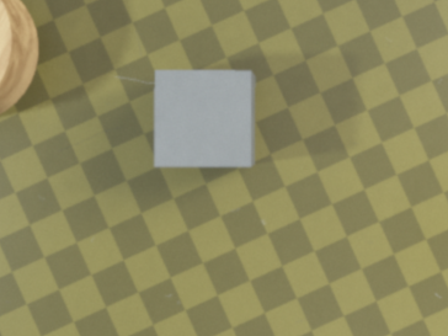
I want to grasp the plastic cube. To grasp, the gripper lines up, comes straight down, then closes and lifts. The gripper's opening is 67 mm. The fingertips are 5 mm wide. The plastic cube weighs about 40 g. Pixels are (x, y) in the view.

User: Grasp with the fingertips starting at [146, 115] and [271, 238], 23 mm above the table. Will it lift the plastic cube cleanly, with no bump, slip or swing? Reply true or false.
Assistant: false
